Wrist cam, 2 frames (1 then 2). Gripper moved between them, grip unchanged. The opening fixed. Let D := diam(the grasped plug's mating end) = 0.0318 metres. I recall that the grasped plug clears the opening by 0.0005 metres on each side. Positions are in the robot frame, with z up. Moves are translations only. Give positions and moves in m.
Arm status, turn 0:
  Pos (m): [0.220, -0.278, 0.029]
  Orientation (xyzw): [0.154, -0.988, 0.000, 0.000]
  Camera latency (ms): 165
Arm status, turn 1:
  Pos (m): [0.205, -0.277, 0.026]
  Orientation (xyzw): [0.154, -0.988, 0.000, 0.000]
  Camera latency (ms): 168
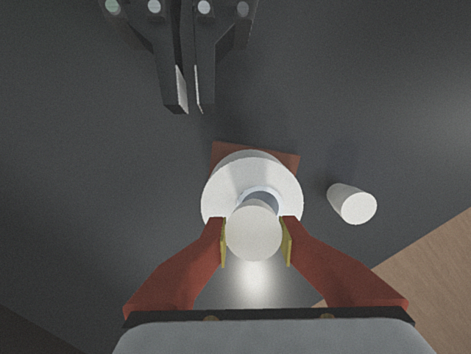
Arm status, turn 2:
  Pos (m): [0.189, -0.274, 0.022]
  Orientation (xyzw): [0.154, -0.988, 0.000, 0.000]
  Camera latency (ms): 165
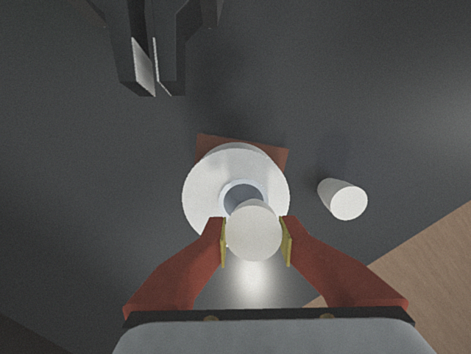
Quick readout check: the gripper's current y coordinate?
-0.274 m
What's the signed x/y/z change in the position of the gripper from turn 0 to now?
[-0.031, 0.004, -0.007]
